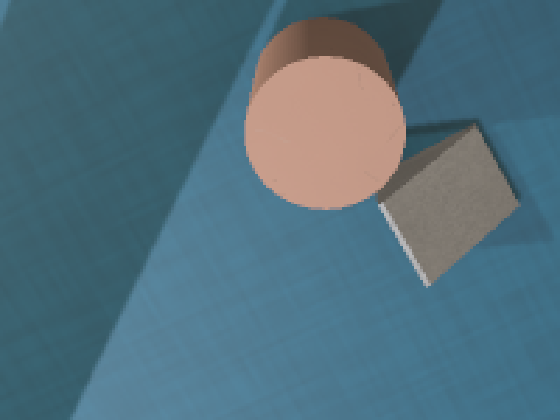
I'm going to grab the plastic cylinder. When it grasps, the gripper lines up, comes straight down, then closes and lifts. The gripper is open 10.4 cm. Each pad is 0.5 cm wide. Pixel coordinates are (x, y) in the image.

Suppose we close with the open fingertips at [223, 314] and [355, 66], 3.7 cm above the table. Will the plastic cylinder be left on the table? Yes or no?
Yes
